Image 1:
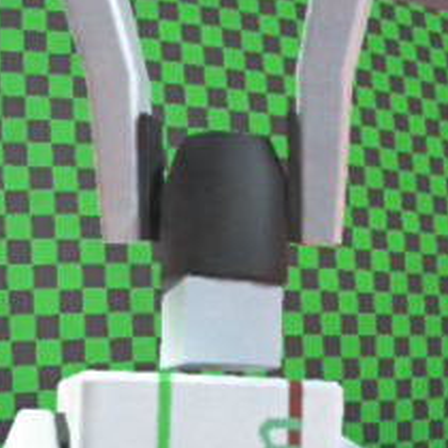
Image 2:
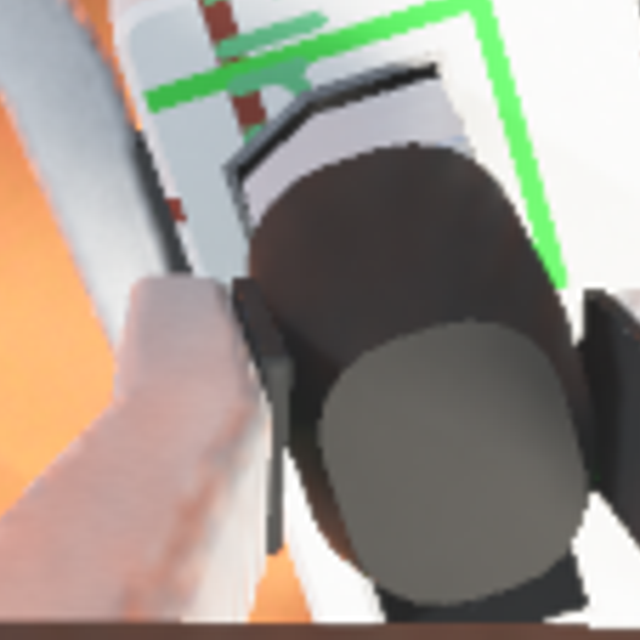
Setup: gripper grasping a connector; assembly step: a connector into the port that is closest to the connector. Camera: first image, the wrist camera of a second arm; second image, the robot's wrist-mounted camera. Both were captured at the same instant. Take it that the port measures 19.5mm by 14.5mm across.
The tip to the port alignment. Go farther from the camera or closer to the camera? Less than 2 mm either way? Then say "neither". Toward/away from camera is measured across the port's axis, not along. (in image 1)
neither
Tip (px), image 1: [220, 368]
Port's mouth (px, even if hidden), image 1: [219, 380]
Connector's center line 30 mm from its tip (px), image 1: [223, 161]
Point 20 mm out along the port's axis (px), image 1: [222, 240]
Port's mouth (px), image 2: [370, 228]
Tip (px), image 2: [374, 239]
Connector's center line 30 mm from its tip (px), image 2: [450, 450]
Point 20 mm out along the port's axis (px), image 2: [416, 355]
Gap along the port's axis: 1.8 mm
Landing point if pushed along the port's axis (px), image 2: [370, 229]
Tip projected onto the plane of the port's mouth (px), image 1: [219, 380]
